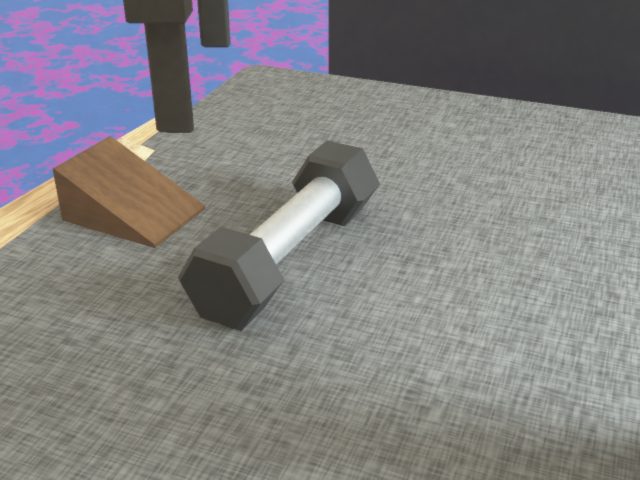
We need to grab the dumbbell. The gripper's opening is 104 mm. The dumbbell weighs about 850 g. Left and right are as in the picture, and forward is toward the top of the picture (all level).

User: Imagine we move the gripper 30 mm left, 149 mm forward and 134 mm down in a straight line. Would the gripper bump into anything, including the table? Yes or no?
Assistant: No
